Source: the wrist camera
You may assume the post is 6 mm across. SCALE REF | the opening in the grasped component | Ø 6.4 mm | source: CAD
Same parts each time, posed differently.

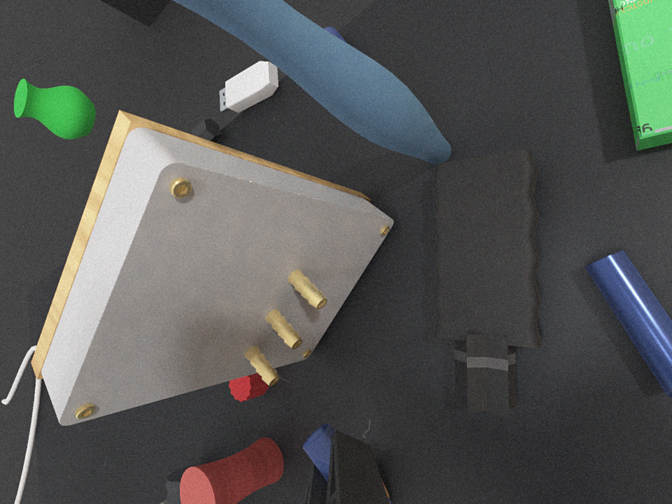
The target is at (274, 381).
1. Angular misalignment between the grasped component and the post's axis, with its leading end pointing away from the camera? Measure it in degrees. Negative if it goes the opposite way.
0.0
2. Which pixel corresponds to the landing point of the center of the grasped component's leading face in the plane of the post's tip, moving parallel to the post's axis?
(274, 381)
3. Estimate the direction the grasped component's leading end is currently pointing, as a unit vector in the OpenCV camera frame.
[-0.65, -0.57, 0.51]

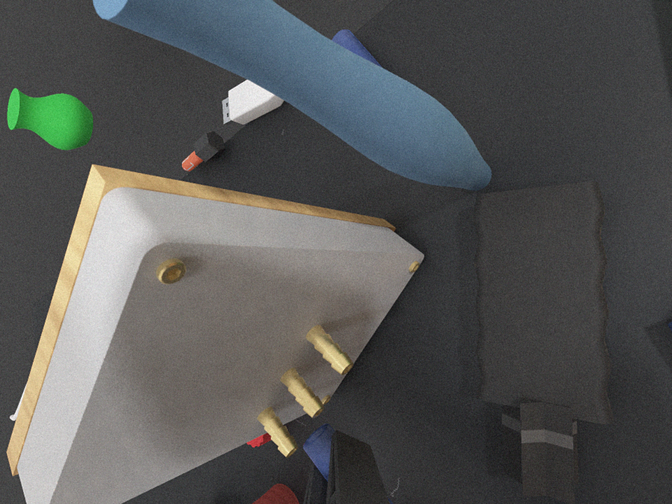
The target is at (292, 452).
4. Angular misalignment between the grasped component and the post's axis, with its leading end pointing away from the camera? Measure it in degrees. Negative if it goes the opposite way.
0.1
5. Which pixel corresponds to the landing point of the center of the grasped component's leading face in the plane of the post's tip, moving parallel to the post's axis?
(315, 435)
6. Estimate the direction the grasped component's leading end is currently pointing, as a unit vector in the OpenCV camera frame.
[-0.65, -0.57, 0.51]

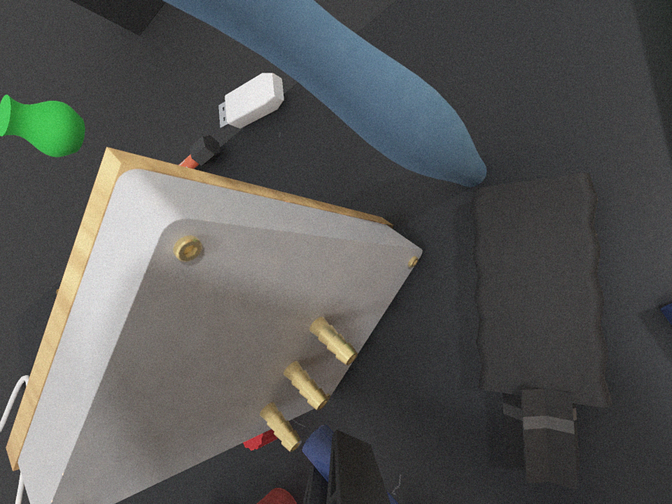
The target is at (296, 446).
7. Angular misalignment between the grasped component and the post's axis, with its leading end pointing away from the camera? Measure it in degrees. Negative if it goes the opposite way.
1.9
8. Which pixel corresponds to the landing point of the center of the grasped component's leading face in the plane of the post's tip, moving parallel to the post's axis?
(313, 436)
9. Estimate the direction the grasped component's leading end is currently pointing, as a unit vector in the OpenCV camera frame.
[-0.69, -0.51, 0.52]

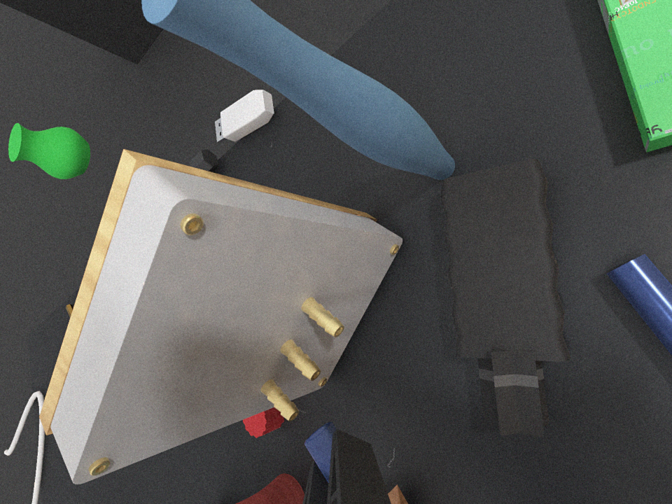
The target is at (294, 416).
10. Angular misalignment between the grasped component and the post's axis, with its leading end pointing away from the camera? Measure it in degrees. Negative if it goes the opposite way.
-7.2
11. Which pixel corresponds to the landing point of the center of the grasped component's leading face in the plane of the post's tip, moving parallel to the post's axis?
(297, 409)
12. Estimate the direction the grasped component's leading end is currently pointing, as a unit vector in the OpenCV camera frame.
[-0.59, -0.65, 0.47]

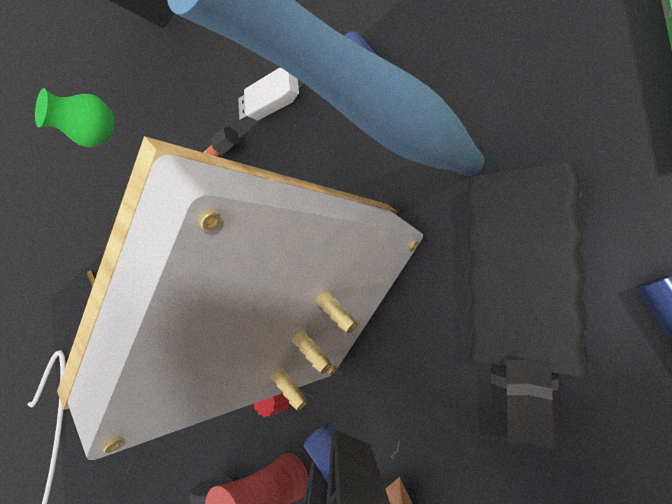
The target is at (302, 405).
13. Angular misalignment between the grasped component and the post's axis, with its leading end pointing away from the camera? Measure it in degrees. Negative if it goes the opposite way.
-1.6
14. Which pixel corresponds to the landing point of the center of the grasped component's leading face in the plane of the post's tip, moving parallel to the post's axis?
(297, 408)
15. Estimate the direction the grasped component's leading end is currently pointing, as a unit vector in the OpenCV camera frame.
[-0.61, -0.60, 0.51]
